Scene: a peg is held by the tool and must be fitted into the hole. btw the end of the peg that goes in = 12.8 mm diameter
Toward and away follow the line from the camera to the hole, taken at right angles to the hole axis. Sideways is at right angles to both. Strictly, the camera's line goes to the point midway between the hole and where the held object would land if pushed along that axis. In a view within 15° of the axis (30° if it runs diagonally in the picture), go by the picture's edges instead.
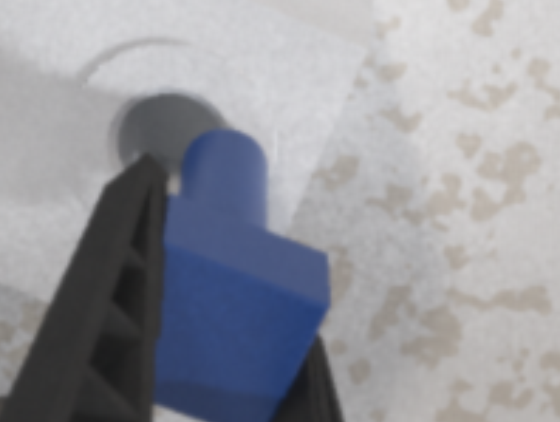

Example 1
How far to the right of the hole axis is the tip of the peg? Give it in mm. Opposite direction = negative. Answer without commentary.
+8.6
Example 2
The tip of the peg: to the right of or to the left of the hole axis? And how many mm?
8.6 mm right
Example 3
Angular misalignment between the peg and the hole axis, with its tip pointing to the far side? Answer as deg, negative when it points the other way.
-4
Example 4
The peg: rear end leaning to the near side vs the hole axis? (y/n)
no
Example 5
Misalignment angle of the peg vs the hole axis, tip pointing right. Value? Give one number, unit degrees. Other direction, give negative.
-6
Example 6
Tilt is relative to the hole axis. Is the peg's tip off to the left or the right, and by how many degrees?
The left, 6°
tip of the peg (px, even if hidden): [225, 165]
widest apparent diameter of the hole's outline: 110 px
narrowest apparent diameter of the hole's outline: 103 px
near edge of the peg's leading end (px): [238, 133]
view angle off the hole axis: 20 degrees
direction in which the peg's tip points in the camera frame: [0.04, -0.45, 0.89]
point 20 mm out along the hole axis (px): [149, 193]
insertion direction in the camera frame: [0.12, -0.35, 0.93]
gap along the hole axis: 2.3 mm
